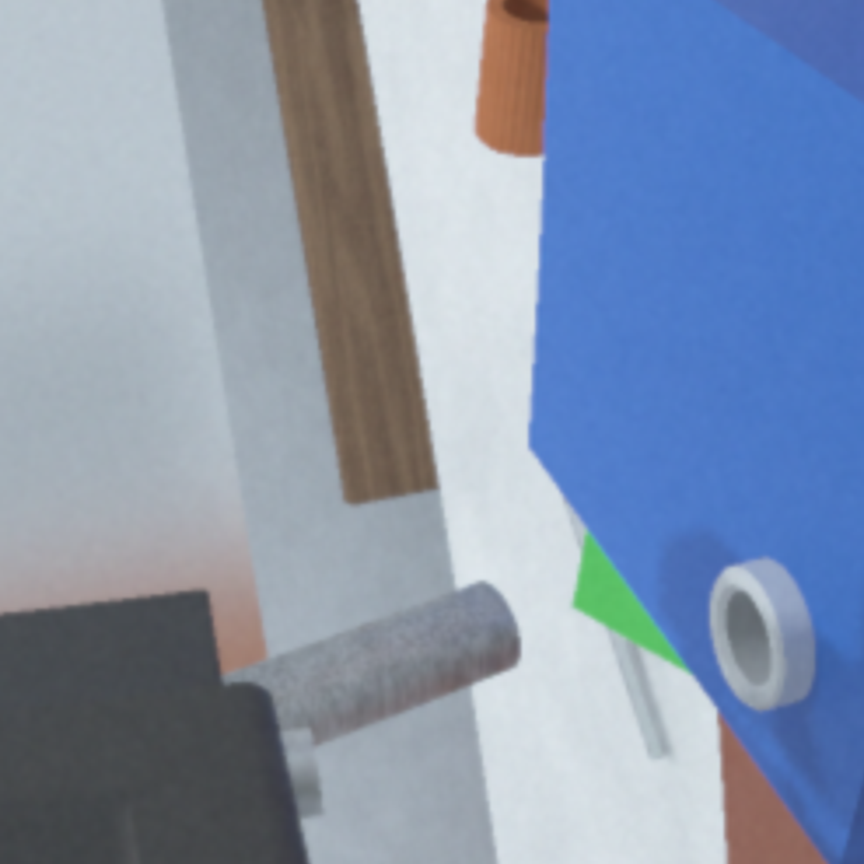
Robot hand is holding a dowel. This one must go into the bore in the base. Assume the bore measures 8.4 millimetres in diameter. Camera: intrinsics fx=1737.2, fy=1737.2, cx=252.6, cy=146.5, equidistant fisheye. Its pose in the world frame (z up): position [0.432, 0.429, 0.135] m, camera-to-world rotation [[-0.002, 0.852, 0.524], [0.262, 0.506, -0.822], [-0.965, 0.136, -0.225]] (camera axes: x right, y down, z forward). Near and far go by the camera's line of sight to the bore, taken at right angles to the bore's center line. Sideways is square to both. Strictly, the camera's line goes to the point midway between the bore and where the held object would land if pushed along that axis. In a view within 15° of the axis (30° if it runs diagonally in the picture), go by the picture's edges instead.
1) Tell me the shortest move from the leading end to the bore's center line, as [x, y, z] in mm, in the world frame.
[4.8, 4.2, 0.0]

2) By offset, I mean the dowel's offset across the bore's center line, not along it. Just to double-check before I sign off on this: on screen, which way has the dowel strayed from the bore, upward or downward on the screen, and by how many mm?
Upward, 6.2 mm

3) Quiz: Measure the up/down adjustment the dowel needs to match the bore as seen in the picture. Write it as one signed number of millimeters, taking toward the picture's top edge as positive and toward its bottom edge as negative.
-6.2 mm

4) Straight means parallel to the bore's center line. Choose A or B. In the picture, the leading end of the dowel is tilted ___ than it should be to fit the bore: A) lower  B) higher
B

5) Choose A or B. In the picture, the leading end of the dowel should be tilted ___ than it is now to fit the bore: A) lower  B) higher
A

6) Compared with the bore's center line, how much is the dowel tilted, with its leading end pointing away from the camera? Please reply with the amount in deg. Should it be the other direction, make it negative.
7

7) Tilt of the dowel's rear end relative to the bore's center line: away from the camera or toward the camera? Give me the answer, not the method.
Toward

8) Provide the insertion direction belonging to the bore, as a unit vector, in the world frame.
[0.00, 0.00, -1.00]

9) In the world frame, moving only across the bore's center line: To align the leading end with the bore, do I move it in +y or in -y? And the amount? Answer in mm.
+y, 4.2 mm
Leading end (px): [495, 625]
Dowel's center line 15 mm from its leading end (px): [328, 689]
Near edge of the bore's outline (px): [764, 635]
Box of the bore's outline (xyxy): [719, 592, 767, 687]
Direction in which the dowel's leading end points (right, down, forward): [0.90, -0.22, 0.38]
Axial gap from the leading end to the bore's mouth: 21.4 mm
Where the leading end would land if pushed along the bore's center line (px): [731, 567]
